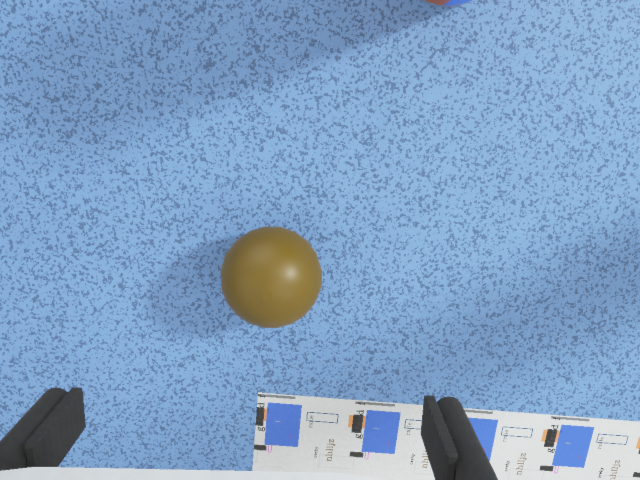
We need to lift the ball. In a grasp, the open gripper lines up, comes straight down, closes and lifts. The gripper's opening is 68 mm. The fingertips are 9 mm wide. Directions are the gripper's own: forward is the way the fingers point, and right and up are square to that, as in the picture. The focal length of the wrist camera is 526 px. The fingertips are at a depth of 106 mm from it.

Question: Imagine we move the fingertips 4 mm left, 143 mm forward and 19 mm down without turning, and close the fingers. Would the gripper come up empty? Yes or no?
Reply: No

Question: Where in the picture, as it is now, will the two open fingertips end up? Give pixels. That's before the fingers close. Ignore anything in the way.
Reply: (206, 271) and (350, 275)
